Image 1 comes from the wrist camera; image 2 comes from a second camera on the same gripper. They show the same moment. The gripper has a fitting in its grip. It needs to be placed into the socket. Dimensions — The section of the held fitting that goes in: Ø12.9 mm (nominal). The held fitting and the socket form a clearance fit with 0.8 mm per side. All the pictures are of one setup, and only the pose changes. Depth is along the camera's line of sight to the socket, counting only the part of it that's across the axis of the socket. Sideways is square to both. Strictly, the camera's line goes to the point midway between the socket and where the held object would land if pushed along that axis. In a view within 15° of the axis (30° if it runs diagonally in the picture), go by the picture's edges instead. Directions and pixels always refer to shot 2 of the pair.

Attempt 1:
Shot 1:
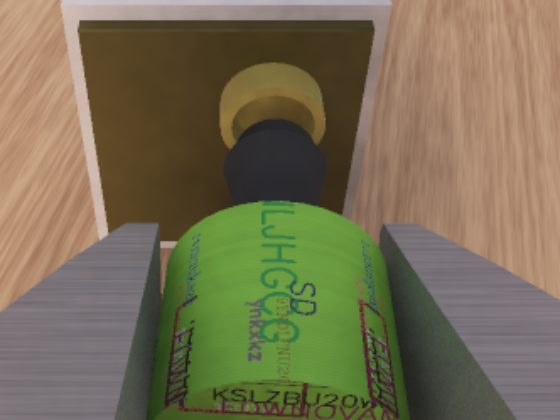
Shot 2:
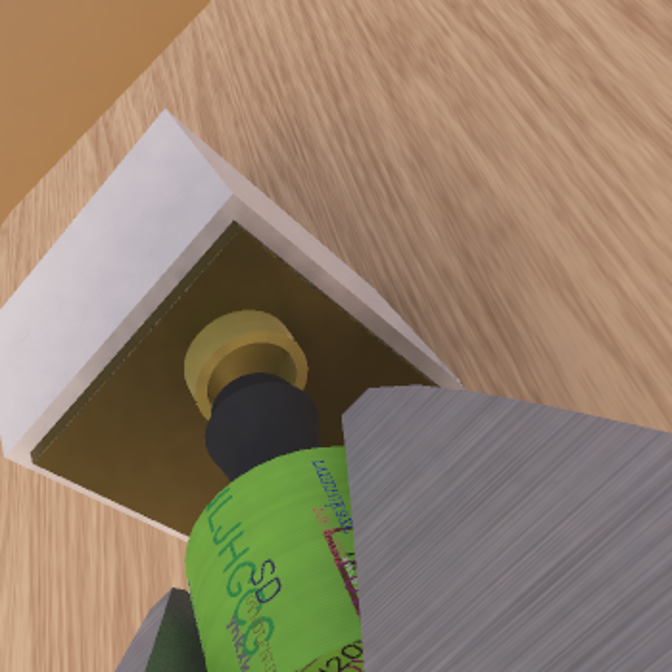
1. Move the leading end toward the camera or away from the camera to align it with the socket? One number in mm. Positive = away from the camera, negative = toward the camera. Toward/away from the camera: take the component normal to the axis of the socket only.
3

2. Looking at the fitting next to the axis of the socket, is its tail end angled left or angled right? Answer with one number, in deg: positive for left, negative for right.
5

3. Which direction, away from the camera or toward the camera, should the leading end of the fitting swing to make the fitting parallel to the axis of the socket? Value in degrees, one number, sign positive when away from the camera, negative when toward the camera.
-3

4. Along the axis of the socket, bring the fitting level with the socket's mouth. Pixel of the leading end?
[234, 373]

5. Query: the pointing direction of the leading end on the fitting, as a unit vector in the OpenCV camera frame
[-0.22, -0.56, 0.80]

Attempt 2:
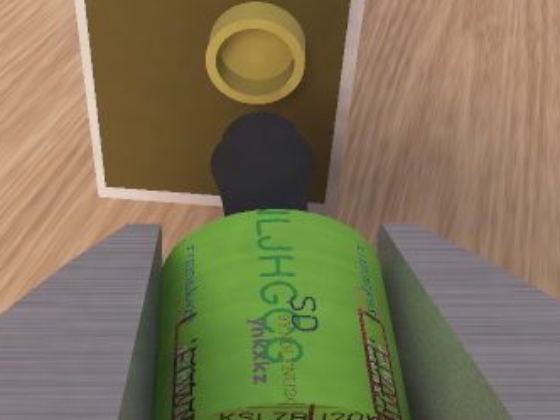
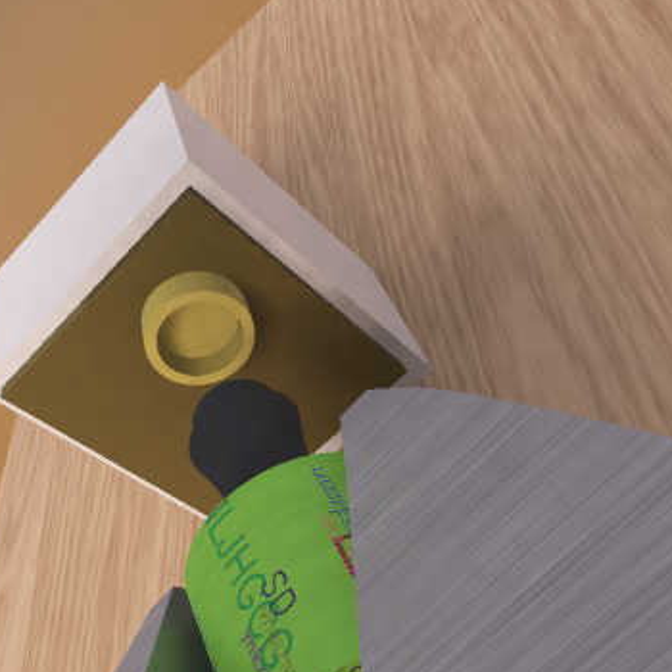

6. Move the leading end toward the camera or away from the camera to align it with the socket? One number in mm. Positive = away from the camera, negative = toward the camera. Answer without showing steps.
1

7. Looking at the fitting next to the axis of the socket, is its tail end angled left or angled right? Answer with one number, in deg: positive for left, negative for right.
-8

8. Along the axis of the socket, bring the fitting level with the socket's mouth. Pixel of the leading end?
[211, 329]

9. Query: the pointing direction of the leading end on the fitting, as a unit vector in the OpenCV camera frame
[-0.31, -0.55, 0.77]

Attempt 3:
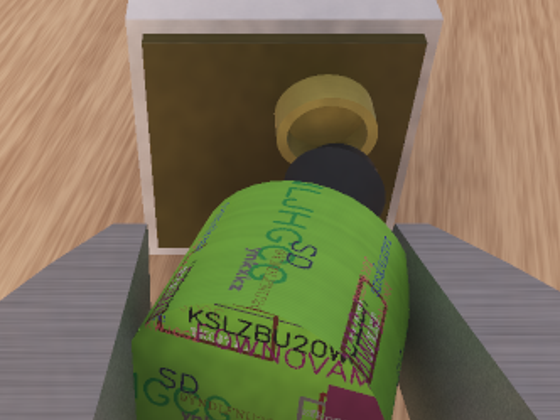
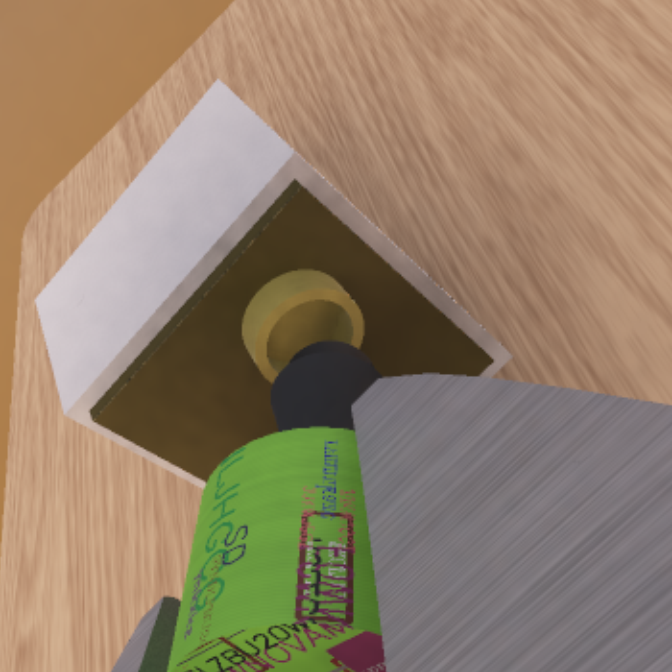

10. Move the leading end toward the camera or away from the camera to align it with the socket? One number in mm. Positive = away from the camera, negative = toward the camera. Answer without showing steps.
4

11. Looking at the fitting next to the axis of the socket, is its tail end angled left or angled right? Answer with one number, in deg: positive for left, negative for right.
22

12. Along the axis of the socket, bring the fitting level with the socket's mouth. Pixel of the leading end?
[297, 328]

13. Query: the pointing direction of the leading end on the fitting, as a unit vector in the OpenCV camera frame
[0.10, -0.62, 0.77]

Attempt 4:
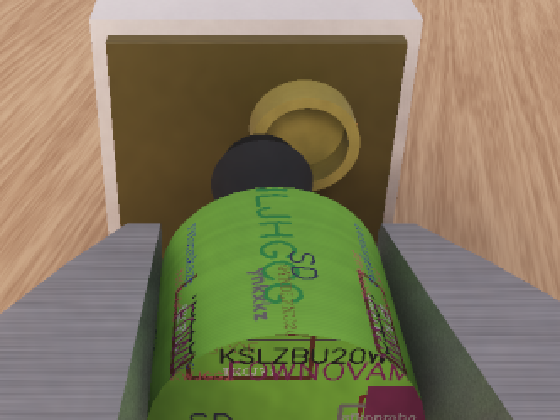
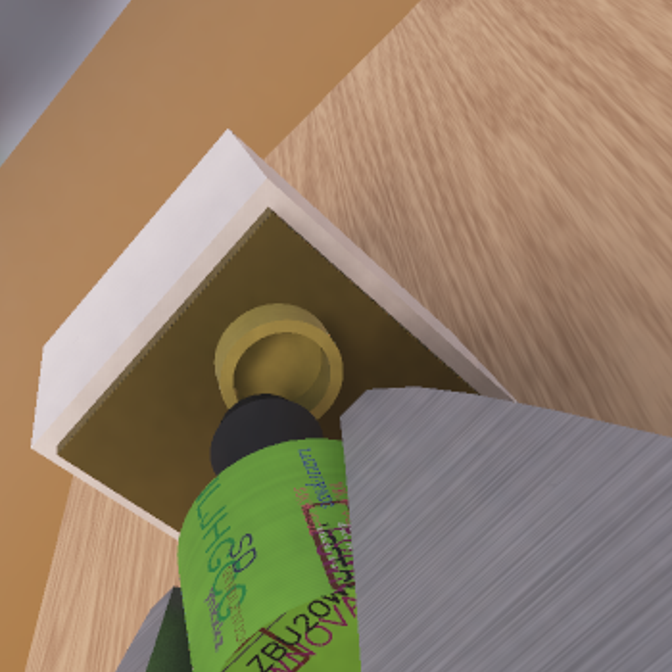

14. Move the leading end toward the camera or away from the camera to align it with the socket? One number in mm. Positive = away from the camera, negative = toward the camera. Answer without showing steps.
-5

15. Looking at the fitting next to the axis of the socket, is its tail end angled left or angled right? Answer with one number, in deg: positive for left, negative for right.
0

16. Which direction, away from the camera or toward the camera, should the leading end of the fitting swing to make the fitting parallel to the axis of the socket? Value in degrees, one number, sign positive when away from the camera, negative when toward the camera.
0

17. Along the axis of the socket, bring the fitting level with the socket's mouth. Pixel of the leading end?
[257, 422]

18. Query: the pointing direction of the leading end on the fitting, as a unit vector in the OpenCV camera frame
[-0.16, -0.45, 0.88]

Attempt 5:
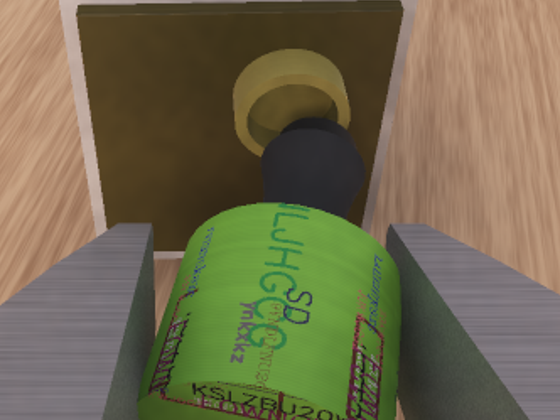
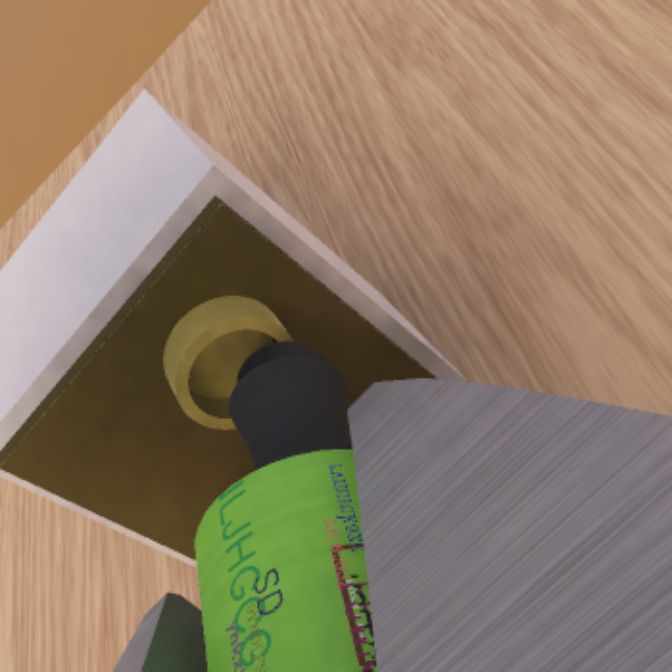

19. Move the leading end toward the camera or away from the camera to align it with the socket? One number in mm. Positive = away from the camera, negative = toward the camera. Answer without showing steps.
-3

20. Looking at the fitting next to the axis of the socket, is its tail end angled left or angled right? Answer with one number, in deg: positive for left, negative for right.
14

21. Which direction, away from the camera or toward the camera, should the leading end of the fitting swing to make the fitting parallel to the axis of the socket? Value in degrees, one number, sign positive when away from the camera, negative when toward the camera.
3

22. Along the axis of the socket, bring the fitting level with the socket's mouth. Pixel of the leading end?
[277, 368]

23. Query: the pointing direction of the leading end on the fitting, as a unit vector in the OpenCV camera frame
[-0.13, -0.68, 0.72]

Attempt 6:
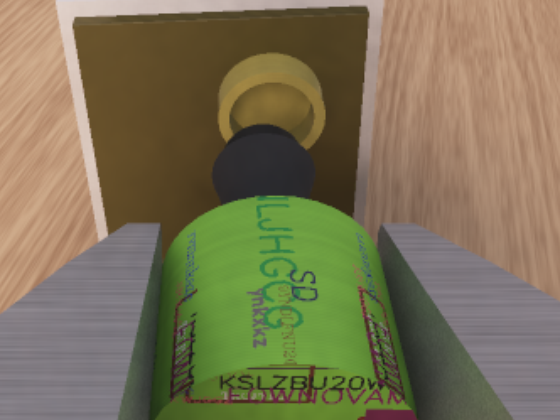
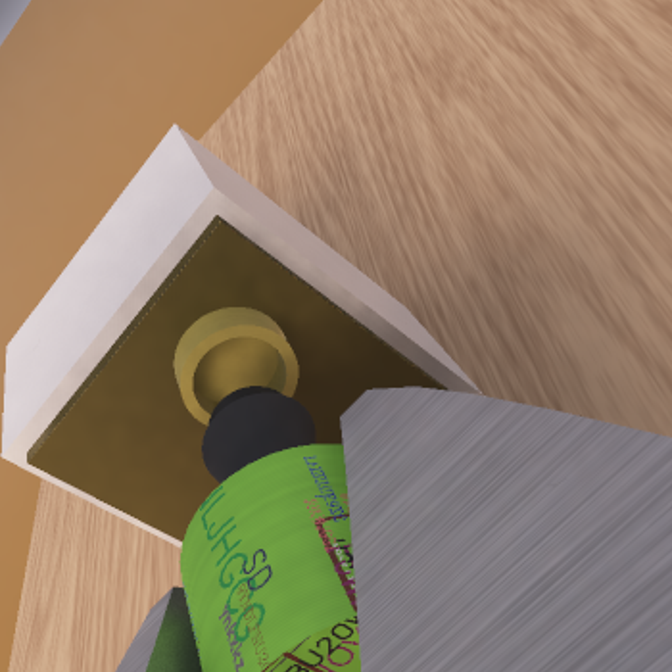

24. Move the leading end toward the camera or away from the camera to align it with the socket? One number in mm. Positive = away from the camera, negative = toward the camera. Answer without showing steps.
-2

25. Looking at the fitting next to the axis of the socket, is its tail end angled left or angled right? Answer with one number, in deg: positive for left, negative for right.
0

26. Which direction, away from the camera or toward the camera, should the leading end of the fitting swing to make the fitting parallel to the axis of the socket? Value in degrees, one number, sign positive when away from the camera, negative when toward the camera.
0

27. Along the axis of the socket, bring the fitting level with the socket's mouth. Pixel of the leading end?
[239, 394]

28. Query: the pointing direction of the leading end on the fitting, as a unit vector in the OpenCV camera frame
[-0.22, -0.50, 0.84]
